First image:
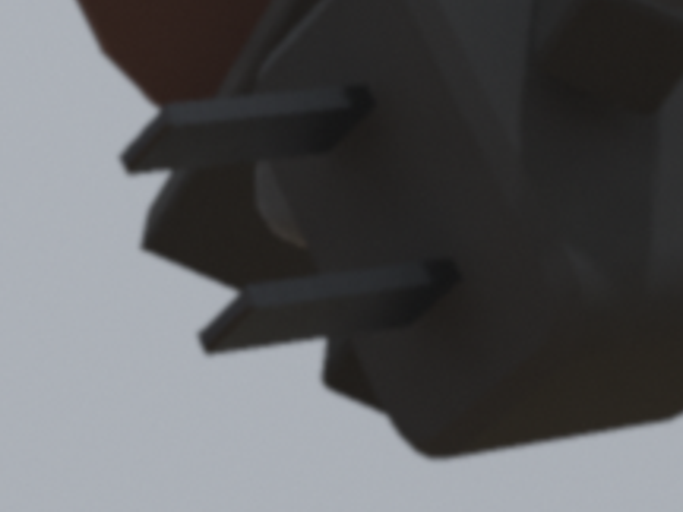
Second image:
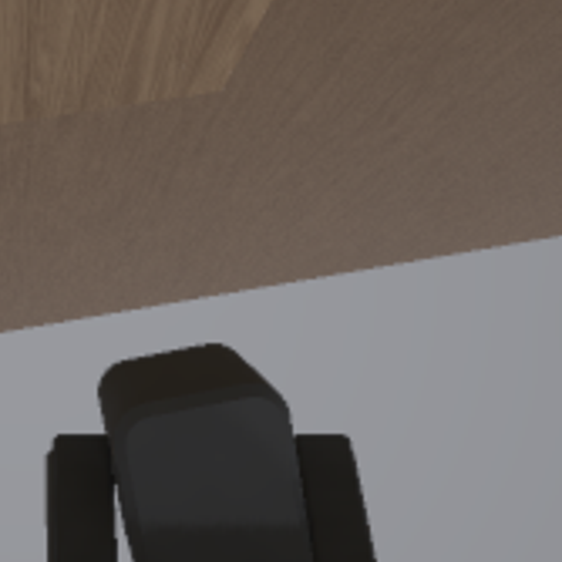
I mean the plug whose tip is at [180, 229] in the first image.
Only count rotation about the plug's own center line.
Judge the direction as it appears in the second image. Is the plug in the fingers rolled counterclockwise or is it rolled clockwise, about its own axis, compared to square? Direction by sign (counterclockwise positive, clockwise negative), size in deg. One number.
11
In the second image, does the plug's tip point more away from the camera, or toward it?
away
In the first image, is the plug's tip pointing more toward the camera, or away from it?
toward
